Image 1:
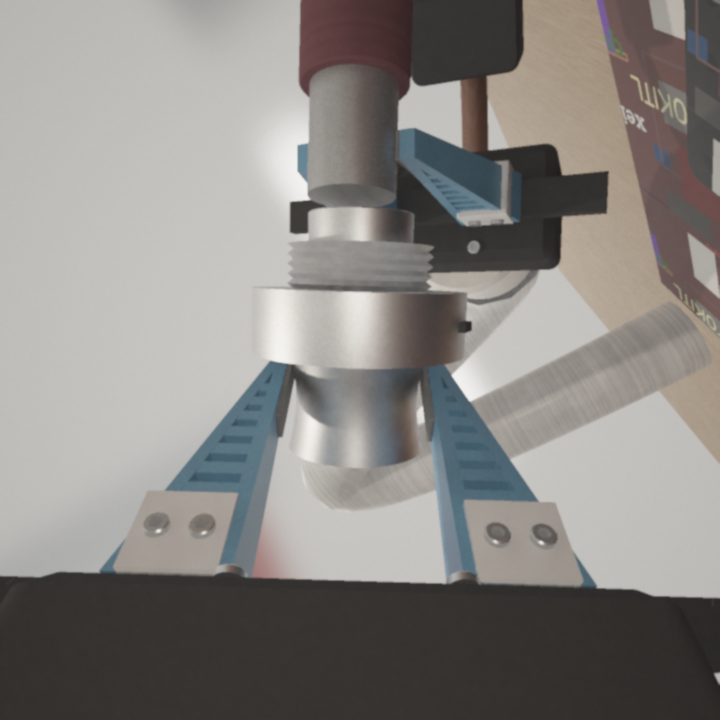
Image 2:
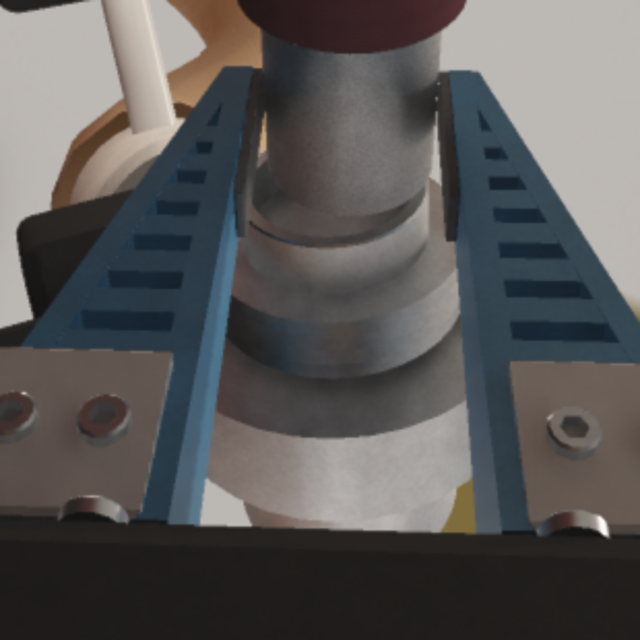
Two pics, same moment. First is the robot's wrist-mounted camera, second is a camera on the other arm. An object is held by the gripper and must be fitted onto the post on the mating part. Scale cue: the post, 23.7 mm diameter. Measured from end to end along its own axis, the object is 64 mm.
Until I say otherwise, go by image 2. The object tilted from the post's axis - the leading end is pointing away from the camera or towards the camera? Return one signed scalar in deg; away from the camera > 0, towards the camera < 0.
+6.5
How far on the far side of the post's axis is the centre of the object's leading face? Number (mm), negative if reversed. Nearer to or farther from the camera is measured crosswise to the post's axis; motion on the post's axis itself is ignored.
-1.0
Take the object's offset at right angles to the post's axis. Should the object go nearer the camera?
No
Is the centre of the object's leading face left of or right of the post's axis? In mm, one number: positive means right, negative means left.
-2.6
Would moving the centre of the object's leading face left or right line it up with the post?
right
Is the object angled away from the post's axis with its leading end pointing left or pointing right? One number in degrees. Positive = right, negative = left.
-2.6
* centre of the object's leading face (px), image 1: [361, 213]
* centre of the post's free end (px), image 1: [351, 197]
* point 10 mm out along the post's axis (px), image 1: [350, 234]
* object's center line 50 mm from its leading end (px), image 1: [356, 396]
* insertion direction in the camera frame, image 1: [0.03, -1.00, -0.03]
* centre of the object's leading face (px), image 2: [331, 184]
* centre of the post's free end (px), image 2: [349, 157]
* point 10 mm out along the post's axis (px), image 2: [349, 208]
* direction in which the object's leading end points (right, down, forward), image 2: [-0.05, -0.86, -0.52]
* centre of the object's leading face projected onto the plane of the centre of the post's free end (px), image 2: [331, 162]
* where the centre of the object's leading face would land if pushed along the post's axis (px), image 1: [361, 197]
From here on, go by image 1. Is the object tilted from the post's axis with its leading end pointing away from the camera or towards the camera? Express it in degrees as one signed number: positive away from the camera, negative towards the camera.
-7.0
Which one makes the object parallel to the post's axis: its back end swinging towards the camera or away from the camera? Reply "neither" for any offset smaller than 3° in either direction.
towards
